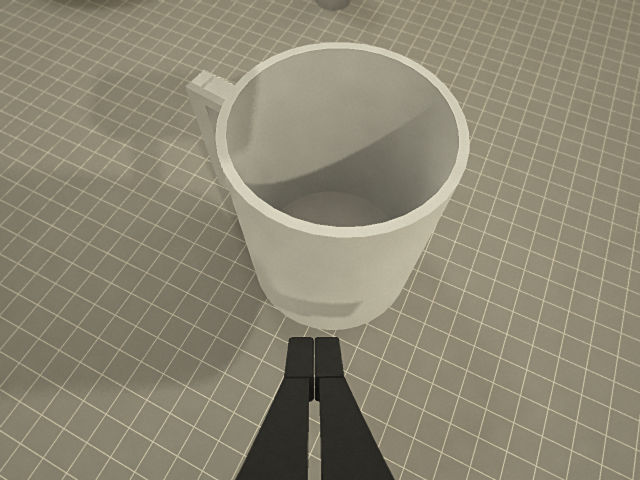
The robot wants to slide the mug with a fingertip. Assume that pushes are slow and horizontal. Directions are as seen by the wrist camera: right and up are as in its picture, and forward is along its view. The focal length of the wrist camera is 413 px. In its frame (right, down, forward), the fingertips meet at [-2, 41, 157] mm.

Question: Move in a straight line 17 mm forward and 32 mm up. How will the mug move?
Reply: It slides along with almost no turn.

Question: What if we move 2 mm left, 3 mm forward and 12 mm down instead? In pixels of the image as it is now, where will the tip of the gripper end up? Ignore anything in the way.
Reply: [310, 376]

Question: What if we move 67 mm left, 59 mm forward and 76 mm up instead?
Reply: [188, 173]

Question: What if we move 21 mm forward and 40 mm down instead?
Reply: [314, 428]

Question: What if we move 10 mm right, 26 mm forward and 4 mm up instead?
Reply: [337, 322]

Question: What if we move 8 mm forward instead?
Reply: [314, 342]
